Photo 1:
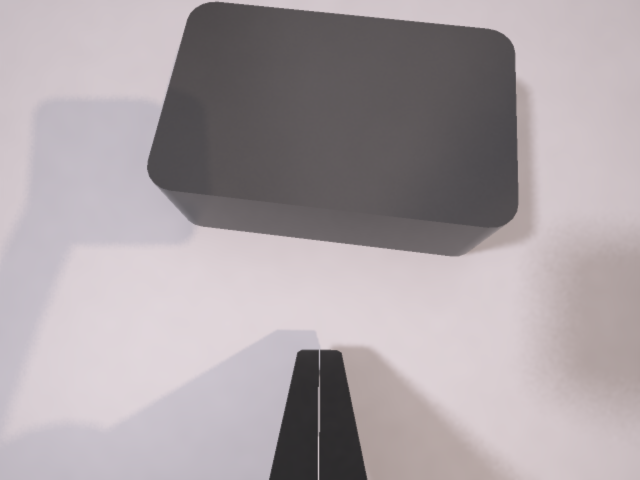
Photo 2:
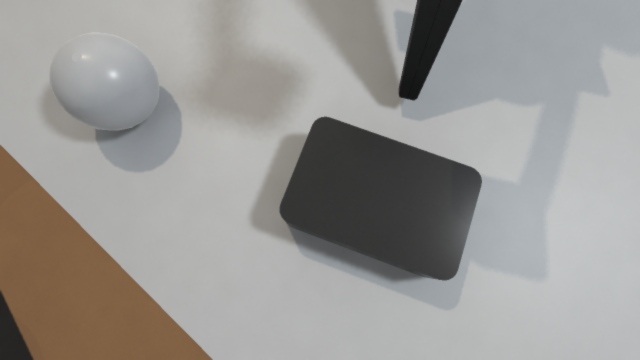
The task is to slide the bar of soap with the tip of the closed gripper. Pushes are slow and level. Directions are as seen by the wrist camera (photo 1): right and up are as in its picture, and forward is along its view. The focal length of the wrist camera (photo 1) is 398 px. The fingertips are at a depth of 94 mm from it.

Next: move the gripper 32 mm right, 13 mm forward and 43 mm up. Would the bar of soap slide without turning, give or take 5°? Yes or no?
No
